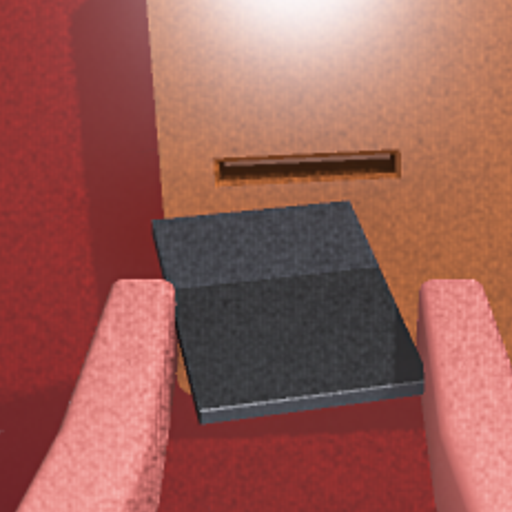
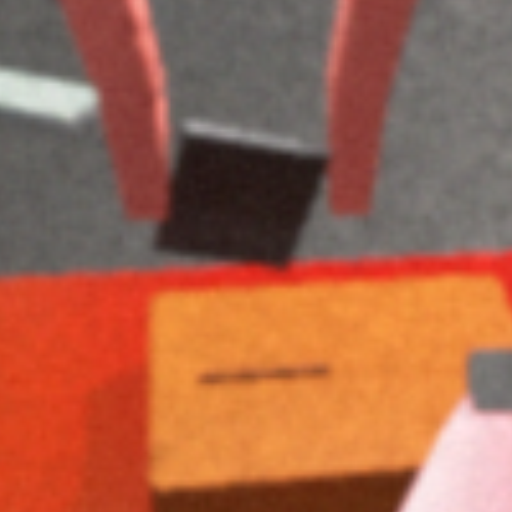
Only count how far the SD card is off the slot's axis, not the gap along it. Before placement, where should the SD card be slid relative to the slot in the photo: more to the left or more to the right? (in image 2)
It should be slid more to the right.
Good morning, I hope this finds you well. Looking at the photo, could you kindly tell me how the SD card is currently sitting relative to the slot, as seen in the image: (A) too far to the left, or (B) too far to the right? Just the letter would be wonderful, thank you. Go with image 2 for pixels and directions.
A
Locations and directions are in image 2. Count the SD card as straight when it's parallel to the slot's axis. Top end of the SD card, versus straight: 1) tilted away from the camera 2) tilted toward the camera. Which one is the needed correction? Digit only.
1
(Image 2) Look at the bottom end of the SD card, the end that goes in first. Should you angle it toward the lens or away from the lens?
toward
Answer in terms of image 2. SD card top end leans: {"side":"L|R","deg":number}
{"side":"R","deg":13}
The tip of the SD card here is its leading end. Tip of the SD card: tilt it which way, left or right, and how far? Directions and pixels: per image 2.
13° to the right
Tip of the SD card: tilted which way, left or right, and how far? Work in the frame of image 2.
13° to the left
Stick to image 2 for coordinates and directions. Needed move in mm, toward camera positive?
-1.1 mm
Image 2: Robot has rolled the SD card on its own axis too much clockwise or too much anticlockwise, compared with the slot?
clockwise
